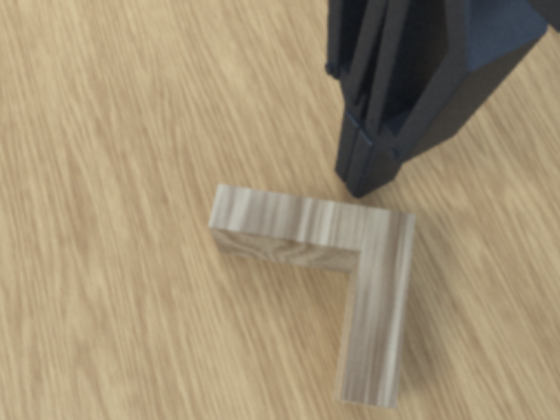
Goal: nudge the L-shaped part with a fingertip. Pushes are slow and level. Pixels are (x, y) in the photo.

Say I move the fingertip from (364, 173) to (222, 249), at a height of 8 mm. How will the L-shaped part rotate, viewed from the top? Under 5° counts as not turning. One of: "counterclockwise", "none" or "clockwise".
counterclockwise
